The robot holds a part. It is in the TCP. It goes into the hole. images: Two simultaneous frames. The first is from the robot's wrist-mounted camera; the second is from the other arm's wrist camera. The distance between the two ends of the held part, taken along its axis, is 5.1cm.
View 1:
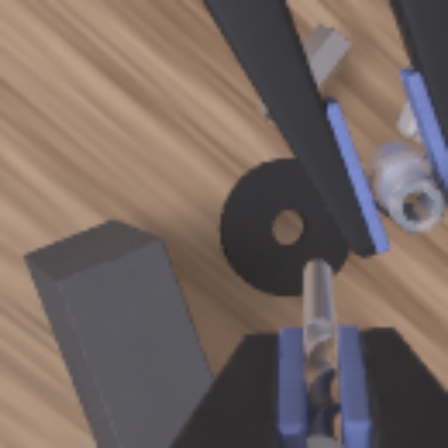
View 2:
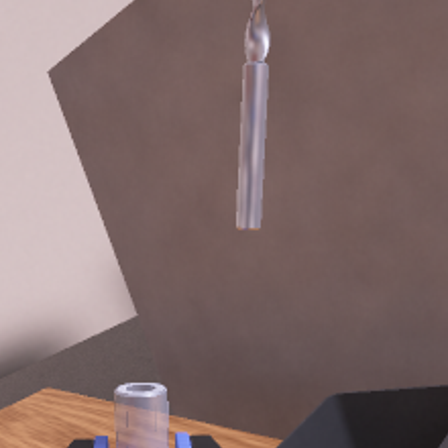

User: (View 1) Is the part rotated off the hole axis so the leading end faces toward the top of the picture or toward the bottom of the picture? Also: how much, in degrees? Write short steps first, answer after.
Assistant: Leading end at (317, 272)
50 mm back along its center line: (325, 440)
If it were straight, that would be at (355, 429)
The difference has a component of 11.2 px toward the bottom of the picture
At about 11.1 px/mm, that's 11.2 / 11.1 = 1.0 mm
Its back end leans asin(1.0 / 50) = 1° that way, so its leading end points toward the top of the picture
Final answer: 1° up
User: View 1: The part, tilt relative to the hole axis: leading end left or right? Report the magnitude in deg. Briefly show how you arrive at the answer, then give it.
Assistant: Leading end at (317, 272)
50 mm back along its center line: (325, 440)
If it were straight, that would be at (355, 429)
The difference has a component of 29.9 px left
At about 11.7 px/mm, that's 29.9 / 11.7 = 2.6 mm
Its back end leans asin(2.6 / 50) = 3° that way, so its leading end points right
Final answer: 3° right
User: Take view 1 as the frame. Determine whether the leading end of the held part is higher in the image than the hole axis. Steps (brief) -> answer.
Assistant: Leading end at (317, 272), hole at (418, 206)
Gap along the axis ≈ 23.3 mm
Pushed straight in, it lands at (307, 229)
Its miss has a component of 20.8 px toward the bottom of the picture
Scale that way ≈ 6.86 px/mm
Offset = 20.8 / 6.86 = 3.0 mm
Final answer: no
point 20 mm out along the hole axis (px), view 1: (440, 240)
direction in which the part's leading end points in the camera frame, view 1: [-0.01, -0.19, 0.98]
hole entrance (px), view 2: (140, 388)
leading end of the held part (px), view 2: (248, 230)
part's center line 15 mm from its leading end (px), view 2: (253, 122)
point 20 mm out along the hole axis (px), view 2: (137, 254)
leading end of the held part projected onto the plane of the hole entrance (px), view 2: (249, 388)
